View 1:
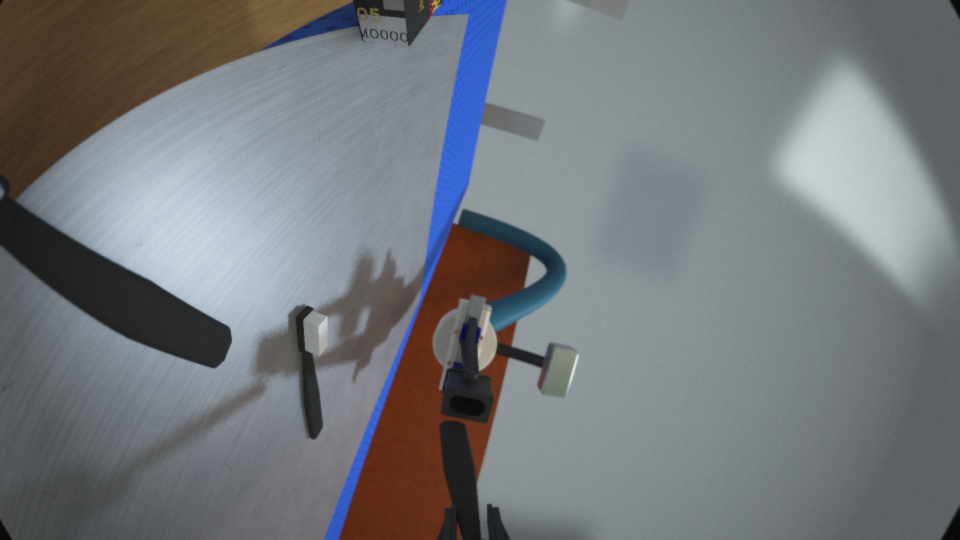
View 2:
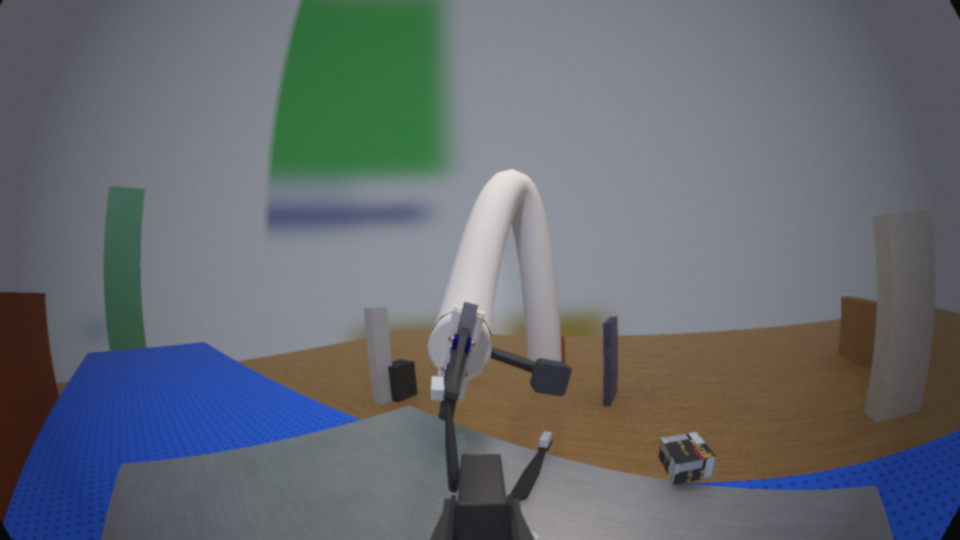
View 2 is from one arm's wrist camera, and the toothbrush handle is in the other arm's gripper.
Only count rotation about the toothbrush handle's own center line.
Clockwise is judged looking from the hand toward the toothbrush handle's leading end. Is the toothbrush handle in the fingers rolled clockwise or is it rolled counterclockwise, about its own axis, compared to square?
Clockwise
